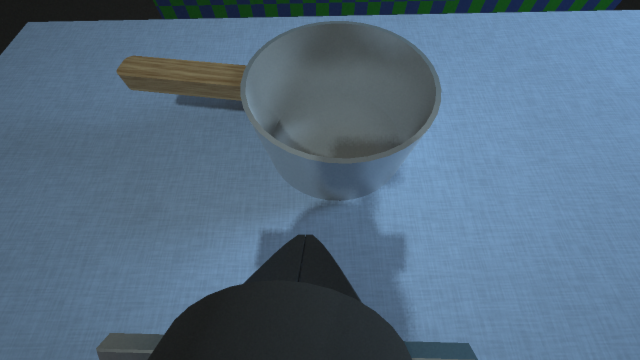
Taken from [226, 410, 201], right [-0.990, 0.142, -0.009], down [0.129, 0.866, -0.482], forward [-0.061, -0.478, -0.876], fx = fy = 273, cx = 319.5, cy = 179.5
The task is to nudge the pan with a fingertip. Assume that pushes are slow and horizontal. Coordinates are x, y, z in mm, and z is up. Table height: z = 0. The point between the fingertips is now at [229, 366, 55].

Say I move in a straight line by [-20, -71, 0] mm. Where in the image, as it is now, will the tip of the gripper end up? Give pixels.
[322, 133]

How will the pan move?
It slides along with almost no turn.

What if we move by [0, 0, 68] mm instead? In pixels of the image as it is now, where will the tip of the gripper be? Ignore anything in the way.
[294, 179]

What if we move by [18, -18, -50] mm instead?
[282, 239]
